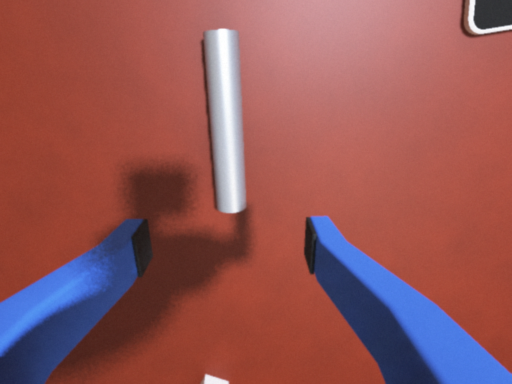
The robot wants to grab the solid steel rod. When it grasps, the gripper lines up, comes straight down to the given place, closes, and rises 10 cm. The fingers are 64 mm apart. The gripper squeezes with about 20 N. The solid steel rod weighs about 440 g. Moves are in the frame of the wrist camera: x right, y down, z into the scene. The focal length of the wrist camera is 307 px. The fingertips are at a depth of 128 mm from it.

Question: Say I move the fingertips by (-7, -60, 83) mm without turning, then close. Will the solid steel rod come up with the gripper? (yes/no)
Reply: no

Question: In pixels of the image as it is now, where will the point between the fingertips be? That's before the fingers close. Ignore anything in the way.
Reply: (228, 131)

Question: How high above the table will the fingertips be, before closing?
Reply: 29 mm

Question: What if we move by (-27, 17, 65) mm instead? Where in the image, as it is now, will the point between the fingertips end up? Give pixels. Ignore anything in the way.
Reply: (194, 248)

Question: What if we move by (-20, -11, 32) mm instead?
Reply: (195, 207)

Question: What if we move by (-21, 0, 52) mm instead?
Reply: (199, 223)

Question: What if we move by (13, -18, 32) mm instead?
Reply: (258, 193)

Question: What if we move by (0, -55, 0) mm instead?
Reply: (228, 104)

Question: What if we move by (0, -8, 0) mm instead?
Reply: (227, 218)

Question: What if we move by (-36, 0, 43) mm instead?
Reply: (171, 225)

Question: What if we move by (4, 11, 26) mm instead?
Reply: (240, 251)
